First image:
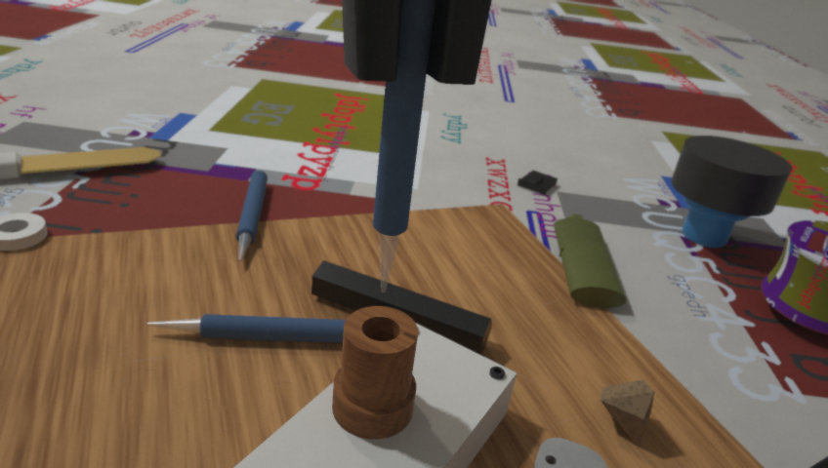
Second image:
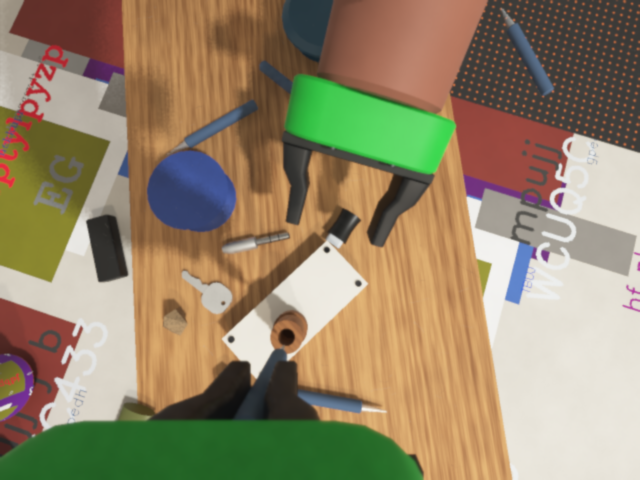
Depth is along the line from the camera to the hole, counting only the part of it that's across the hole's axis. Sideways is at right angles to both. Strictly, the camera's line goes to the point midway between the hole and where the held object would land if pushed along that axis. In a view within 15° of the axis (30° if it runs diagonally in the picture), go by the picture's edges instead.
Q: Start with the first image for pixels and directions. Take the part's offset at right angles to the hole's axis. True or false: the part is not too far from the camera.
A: False
